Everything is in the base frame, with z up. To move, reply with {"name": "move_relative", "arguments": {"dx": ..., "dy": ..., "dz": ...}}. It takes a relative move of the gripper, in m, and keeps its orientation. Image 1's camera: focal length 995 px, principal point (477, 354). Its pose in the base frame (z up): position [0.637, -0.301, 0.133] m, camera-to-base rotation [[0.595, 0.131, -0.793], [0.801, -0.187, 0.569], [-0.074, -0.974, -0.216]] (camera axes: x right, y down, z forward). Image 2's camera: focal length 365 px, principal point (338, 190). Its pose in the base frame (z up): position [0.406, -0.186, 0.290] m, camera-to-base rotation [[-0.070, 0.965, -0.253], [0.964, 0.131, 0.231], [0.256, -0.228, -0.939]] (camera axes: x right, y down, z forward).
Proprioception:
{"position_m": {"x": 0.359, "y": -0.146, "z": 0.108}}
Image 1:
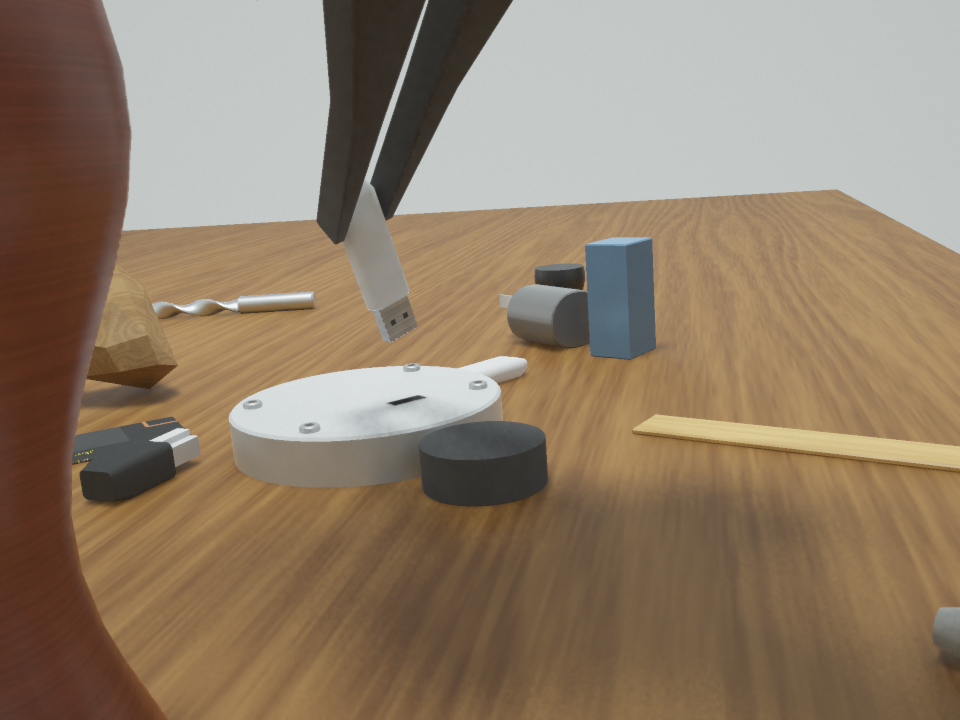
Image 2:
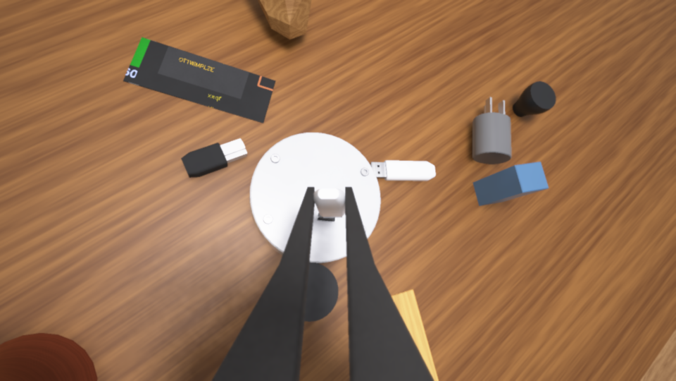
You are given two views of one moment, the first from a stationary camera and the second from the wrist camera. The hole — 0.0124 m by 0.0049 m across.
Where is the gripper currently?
{"x": 0.359, "y": -0.146, "z": 0.108}
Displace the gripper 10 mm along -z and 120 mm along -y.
{"name": "move_relative", "arguments": {"dx": 0.000, "dy": -0.120, "dz": -0.010}}
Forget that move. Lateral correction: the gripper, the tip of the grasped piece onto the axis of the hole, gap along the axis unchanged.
{"name": "move_relative", "arguments": {"dx": -0.002, "dy": 0.001, "dz": 0.000}}
